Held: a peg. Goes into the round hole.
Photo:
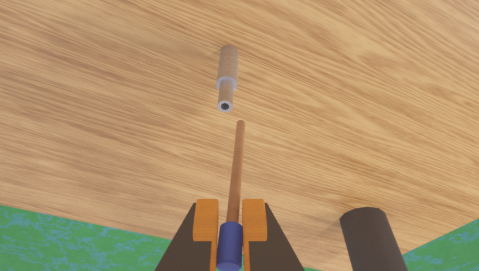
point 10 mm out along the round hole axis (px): x=223, y=119

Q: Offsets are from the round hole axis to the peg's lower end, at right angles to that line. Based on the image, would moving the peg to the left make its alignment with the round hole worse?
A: No

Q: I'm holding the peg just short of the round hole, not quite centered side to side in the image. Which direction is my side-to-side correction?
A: Leftward.
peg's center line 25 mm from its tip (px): x=237, y=164
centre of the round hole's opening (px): x=224, y=106
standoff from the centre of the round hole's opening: 18 mm

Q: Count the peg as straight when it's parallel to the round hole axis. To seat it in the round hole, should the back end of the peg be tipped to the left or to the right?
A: right
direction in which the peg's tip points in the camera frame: [0.06, -0.66, 0.74]

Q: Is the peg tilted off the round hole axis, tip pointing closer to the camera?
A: no
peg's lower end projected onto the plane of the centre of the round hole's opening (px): x=241, y=98
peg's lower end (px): x=241, y=123

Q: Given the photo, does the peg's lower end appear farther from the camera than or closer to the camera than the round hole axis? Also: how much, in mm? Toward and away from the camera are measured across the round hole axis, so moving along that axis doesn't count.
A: 6 mm closer

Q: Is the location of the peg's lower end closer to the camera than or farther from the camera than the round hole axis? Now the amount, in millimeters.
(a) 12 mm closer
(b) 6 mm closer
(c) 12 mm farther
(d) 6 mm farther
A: b
